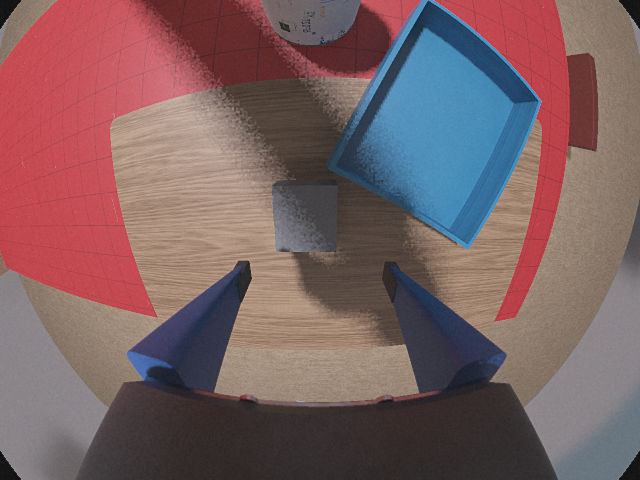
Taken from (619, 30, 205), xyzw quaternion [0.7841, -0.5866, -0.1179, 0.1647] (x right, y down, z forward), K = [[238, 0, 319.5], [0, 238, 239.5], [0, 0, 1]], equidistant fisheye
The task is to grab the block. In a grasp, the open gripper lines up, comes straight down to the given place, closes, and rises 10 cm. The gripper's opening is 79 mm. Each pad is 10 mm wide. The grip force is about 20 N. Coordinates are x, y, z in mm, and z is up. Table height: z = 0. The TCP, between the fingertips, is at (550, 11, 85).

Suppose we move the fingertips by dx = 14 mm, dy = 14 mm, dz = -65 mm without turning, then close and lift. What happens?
It's held firmly, and lifts cleanly.

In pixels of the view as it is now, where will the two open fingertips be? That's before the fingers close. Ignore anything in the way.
(258, 211) and (354, 211)

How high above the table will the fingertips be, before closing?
20 mm
